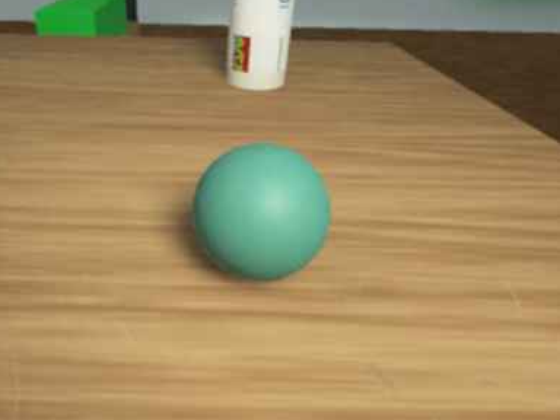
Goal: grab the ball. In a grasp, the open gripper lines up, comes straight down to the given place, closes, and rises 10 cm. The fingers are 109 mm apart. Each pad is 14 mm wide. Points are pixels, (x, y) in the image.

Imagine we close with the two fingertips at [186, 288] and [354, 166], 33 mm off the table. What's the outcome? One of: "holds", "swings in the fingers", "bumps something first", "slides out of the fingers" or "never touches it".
holds
